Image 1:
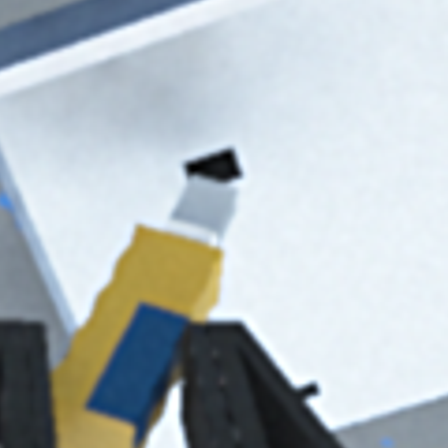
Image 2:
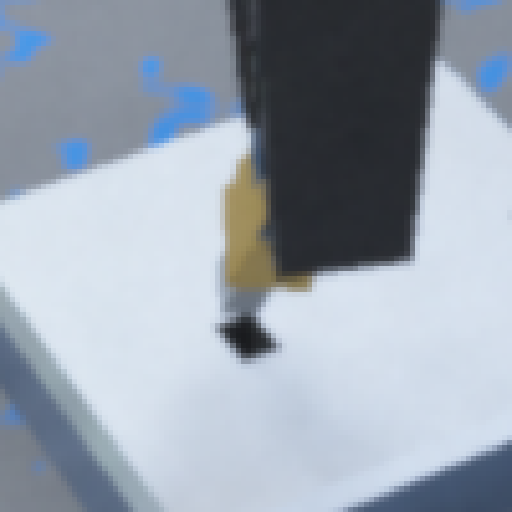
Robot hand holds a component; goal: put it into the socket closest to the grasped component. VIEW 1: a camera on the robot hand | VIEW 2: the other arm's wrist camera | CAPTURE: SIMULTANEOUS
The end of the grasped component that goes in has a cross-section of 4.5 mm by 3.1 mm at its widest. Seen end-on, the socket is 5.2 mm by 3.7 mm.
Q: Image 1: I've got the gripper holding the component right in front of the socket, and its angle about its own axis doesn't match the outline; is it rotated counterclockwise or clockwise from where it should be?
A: It's rotated 23.2° clockwise from where it should be.
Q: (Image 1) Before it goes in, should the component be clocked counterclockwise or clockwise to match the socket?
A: counterclockwise
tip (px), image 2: (236, 290)
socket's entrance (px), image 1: (213, 170)
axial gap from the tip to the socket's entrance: 6 mm
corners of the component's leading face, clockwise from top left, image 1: (192, 174), (239, 187), (236, 212), (189, 198)
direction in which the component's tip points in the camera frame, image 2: [-0.20, 0.28, 0.94]
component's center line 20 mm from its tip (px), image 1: (137, 339)
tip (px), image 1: (214, 193)
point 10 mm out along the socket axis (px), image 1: (227, 225)
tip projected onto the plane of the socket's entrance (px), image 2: (236, 344)
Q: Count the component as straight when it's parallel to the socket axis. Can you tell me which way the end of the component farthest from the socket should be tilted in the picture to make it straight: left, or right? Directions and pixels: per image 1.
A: Right
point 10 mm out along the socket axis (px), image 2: (246, 245)
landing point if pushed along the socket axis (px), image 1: (206, 161)
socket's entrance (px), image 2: (247, 337)
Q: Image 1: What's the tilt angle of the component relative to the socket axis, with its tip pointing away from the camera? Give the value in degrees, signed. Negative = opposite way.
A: -4.0
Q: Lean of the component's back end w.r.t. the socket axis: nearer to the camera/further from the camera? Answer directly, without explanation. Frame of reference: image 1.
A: further
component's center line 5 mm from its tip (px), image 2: (251, 265)
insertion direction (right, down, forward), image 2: [0.04, 0.66, 0.75]
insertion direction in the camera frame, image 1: [0.00, -0.45, 0.89]
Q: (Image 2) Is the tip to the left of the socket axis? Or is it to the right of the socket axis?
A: left
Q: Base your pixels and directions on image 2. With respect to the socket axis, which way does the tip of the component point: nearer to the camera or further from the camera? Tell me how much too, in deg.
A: 24.6° further
